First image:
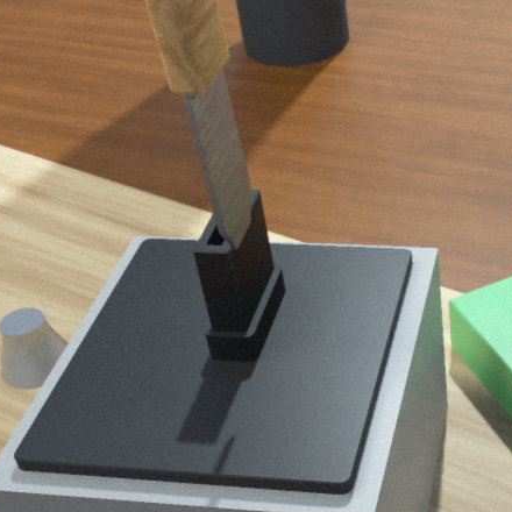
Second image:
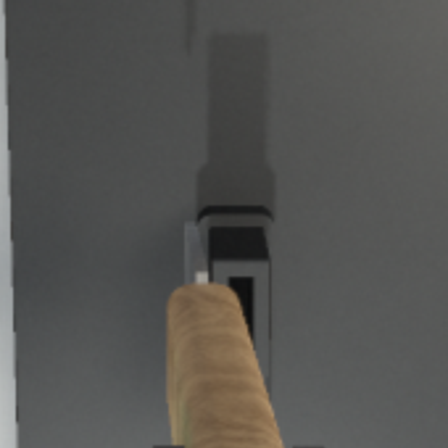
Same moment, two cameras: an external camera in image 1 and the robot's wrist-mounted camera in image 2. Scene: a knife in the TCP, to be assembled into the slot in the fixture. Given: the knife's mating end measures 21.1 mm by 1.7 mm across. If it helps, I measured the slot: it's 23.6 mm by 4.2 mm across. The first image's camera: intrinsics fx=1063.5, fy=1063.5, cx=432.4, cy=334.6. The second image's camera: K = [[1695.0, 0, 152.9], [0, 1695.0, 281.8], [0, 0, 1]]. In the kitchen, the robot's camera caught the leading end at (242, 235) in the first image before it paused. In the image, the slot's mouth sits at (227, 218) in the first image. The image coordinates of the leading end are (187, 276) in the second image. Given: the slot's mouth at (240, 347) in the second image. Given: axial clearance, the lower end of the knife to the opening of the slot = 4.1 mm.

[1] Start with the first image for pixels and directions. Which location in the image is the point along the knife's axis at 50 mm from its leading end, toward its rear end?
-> (193, 44)
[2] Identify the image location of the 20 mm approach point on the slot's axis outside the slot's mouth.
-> (212, 151)
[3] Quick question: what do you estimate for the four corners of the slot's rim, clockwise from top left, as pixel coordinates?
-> (232, 193), (247, 194), (221, 245), (205, 244)
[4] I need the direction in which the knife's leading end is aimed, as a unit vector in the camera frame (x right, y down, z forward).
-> [0.10, 0.76, 0.64]
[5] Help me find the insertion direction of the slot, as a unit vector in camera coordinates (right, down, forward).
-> [0.05, 0.76, 0.64]
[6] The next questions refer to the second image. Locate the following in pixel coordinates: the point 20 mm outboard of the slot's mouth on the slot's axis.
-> (244, 383)
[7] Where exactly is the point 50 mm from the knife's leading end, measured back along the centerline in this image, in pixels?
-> (205, 366)
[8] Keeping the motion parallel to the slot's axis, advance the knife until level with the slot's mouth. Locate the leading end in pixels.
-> (187, 271)
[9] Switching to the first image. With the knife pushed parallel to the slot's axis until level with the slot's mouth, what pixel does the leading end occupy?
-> (245, 248)
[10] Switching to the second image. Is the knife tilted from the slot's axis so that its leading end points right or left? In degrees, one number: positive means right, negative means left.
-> -3
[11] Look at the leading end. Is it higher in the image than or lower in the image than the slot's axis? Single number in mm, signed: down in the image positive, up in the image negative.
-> -12.7
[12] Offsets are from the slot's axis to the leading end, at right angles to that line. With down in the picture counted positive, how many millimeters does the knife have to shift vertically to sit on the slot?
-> 12.7 mm
